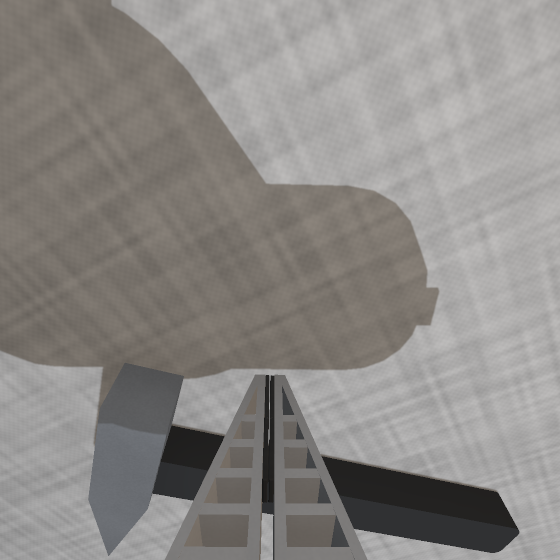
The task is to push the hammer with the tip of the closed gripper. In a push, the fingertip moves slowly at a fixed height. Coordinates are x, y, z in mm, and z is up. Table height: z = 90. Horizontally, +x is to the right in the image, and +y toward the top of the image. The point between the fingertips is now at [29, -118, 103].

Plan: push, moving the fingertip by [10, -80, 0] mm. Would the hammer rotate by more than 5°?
Yes
